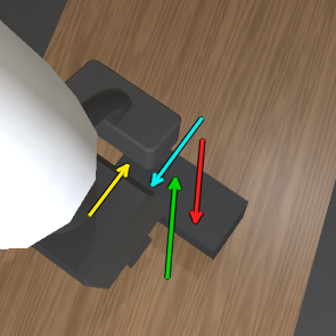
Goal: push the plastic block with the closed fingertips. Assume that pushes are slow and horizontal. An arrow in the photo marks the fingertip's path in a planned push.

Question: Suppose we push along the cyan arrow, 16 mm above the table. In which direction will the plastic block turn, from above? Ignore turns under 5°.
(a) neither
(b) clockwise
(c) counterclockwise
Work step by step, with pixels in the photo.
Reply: The push goes from (201, 118) to (152, 184).
In the photo, it goes mostly down.
The center of mass is at (179, 198). Projected to the push's height, it's at (181, 202).
The push's line passes left of the center of mass.
Pushing down, left of the center of mass, turns it counterclockwise.
Answer: c
